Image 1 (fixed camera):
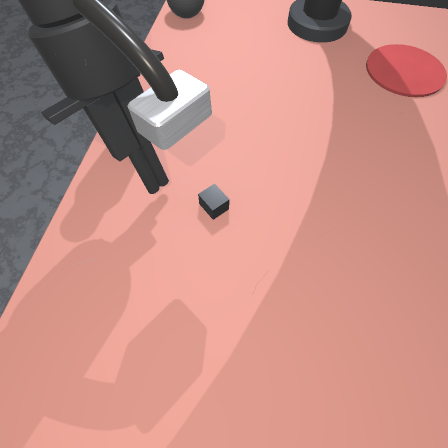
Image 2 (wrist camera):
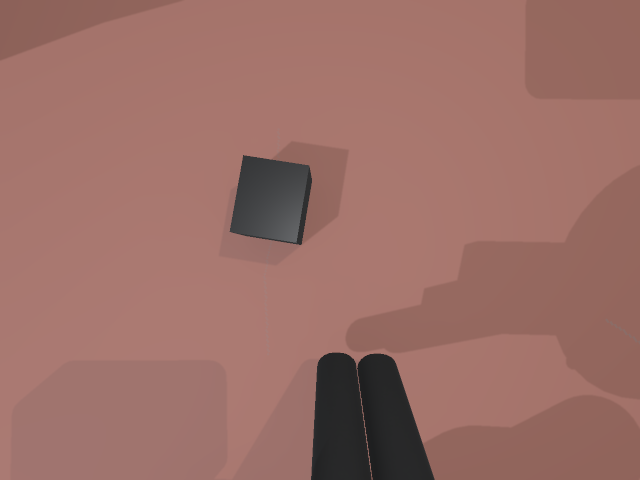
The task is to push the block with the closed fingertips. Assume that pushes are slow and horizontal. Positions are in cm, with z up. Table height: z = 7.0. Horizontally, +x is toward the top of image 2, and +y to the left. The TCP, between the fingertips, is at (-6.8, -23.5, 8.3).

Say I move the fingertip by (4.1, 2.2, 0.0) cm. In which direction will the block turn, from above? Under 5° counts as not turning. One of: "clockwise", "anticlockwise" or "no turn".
no turn
